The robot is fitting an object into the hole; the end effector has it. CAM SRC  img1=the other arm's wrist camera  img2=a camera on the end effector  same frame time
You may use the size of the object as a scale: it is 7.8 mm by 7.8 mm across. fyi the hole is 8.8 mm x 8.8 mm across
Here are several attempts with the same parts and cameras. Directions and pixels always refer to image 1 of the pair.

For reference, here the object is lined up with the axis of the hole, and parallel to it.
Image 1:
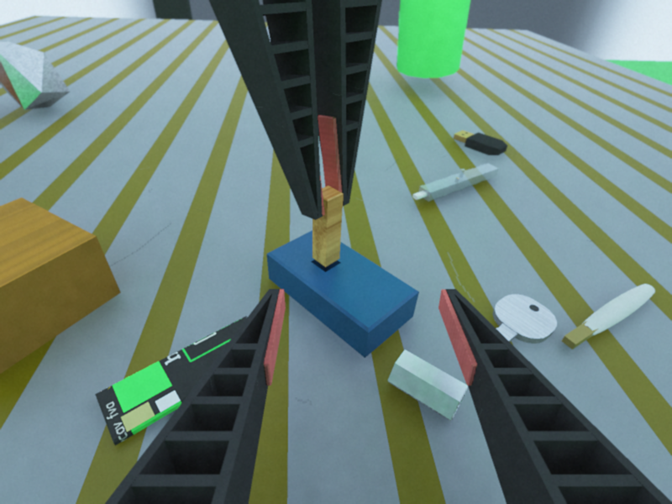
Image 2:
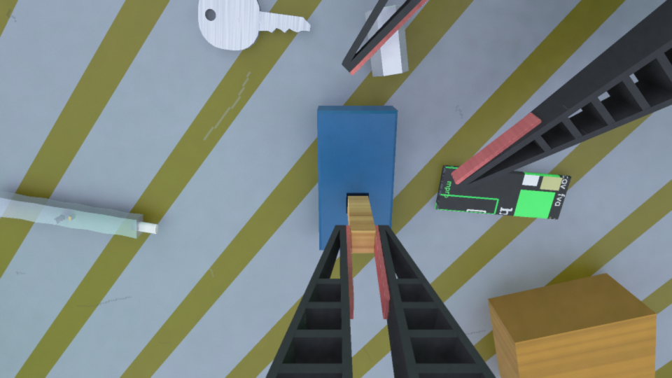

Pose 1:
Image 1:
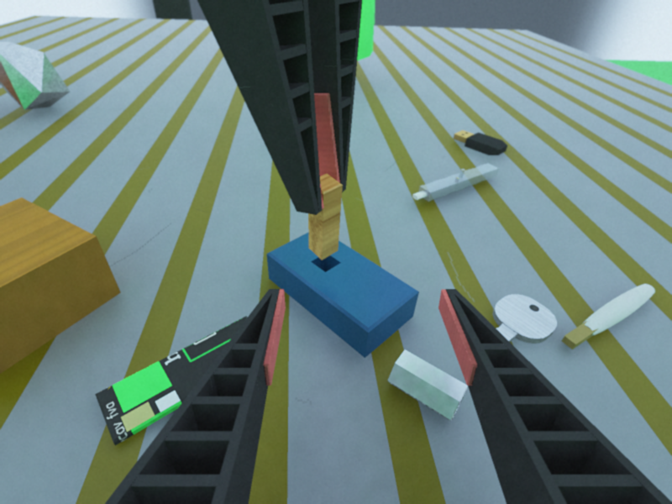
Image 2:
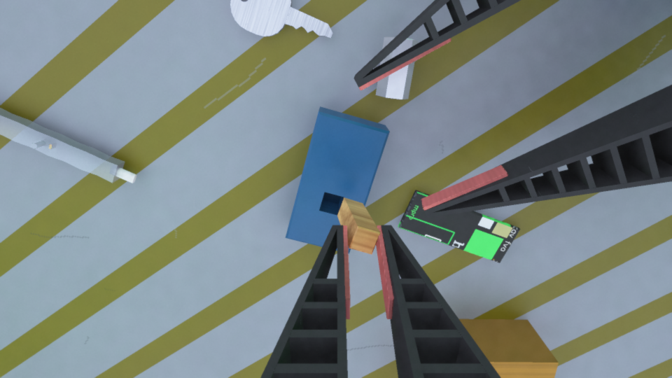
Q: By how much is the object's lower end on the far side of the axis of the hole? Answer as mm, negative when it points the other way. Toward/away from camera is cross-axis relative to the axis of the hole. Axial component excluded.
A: -8

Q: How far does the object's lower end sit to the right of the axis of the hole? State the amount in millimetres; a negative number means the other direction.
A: -1

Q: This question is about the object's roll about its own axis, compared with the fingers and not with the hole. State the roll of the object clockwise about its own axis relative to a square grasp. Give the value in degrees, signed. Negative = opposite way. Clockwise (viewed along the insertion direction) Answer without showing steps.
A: 20

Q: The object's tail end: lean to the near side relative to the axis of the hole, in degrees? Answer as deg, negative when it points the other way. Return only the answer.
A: 8

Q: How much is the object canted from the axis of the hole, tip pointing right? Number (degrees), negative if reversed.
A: 0

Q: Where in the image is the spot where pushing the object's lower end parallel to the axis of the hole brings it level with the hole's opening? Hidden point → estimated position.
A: (322, 274)

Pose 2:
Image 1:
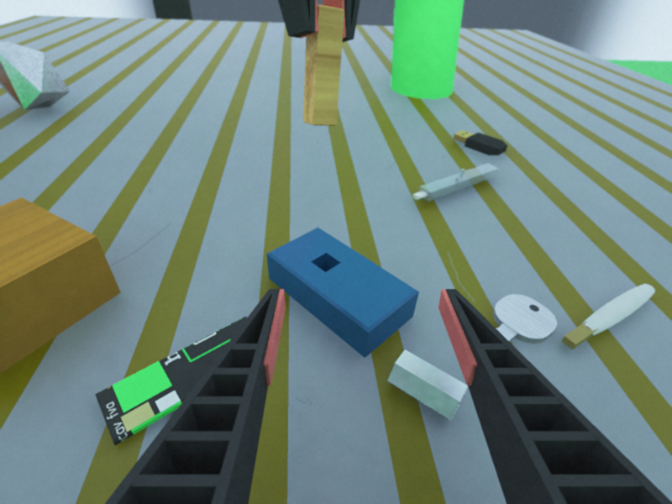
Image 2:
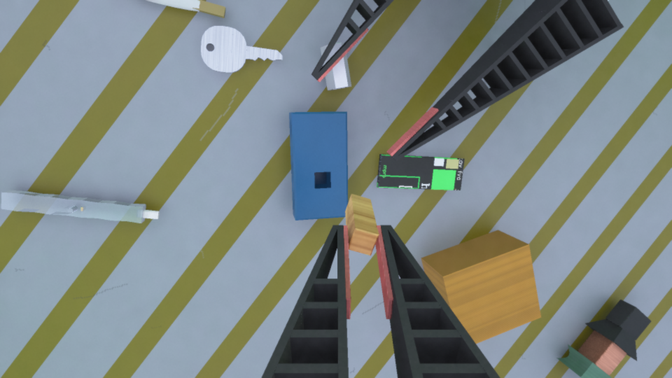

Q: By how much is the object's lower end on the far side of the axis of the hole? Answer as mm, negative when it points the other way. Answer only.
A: -2

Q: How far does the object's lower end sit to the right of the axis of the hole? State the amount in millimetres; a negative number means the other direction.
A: -3

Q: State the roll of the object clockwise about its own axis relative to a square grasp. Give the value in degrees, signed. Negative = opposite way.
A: 17

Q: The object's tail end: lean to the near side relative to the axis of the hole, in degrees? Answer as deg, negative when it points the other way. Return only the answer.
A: -15

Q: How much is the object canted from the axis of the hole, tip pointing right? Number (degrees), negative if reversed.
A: -2

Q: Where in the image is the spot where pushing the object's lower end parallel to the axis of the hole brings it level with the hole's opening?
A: (317, 265)
